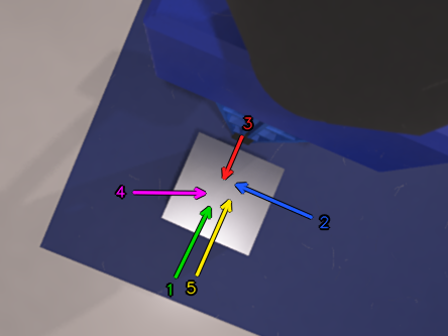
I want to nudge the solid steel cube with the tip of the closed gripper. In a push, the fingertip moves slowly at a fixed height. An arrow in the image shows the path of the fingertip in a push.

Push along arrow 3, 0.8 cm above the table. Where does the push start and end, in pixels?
From (242, 136) to (224, 177)

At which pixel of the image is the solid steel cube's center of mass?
(219, 193)

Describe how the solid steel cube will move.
It slides along with almost no turn.
